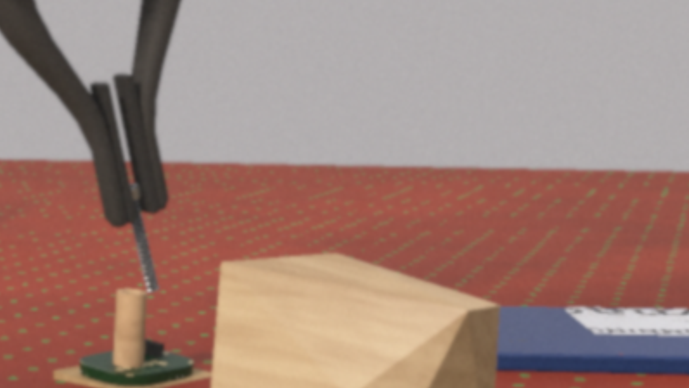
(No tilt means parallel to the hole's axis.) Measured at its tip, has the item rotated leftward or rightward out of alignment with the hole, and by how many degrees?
Rightward, 15.2°

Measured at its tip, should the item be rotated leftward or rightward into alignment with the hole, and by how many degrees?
Leftward, 15.2°

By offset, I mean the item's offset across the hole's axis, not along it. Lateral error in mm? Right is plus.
4.8 mm

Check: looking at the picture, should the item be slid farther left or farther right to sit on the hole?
Farther left
